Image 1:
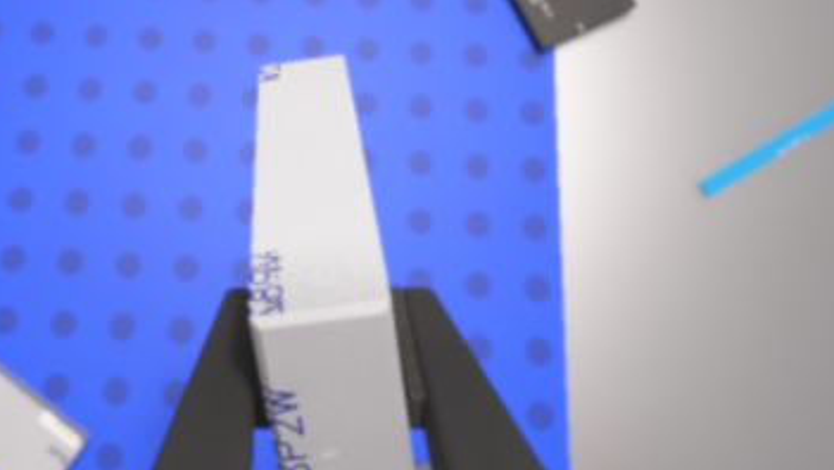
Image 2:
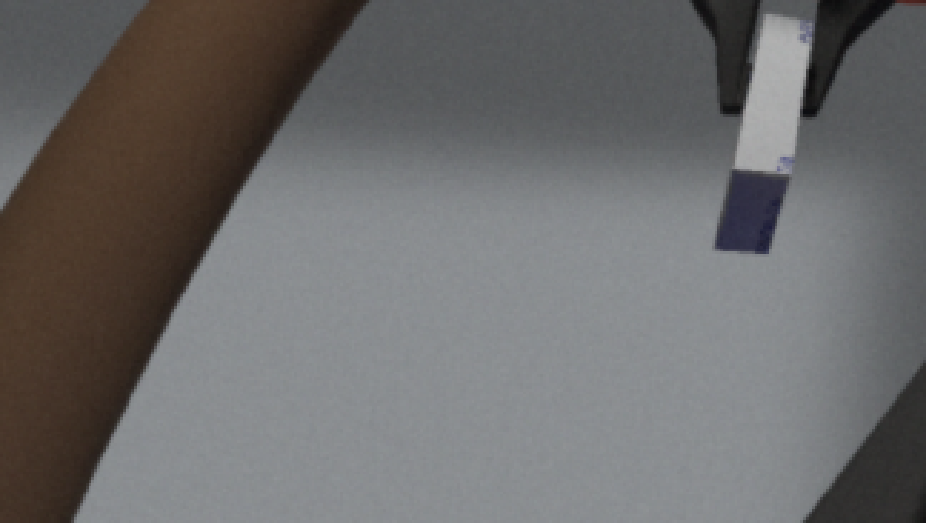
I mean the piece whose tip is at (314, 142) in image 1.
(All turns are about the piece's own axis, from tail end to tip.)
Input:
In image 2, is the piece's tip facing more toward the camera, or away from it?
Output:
Toward

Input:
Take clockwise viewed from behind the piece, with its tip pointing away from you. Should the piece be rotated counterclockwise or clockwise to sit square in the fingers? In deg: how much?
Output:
Clockwise, 8.8 deg

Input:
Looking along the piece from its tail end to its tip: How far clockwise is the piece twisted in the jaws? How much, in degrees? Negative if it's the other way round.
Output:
-8.8

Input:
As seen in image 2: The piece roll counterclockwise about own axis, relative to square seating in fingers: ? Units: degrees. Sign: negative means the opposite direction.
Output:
-8.8
